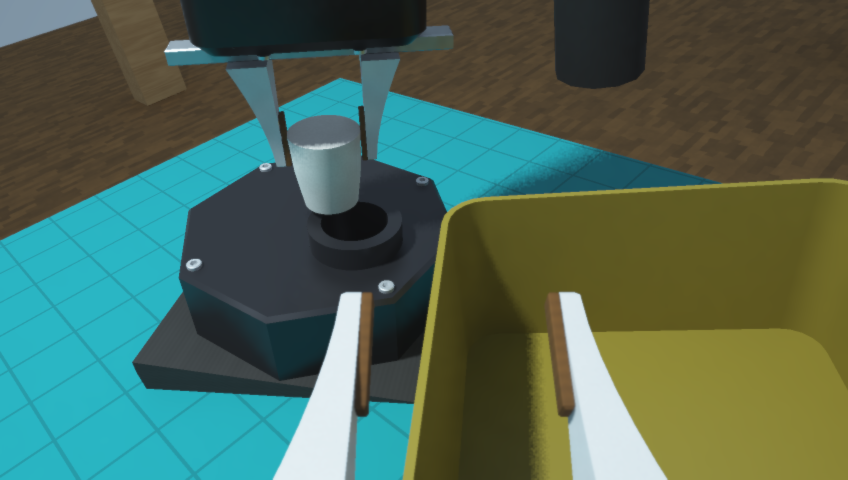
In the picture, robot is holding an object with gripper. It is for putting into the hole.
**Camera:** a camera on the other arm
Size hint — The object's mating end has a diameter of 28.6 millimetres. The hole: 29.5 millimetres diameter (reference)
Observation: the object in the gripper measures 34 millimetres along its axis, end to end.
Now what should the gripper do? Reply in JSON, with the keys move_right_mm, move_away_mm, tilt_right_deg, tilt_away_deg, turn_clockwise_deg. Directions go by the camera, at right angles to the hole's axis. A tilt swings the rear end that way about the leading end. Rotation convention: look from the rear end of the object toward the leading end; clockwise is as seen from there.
{"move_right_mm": 8.9, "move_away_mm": -12.1, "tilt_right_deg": 0, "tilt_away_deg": 0, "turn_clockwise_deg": 0}
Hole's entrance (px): [354, 220]
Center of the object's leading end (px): [331, 199]
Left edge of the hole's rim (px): [320, 224]
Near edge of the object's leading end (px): [333, 214]
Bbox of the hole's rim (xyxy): [320, 201, 388, 241]
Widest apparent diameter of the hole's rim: 67 px
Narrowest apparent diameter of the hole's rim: 39 px
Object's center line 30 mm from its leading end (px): [324, 139]
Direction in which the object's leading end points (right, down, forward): [0.01, 0.79, 0.61]
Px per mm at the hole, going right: 2.3
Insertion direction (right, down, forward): [0.01, 0.79, 0.61]
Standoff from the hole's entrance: 4 mm
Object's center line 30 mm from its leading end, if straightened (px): [324, 139]
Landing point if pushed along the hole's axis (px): [332, 207]
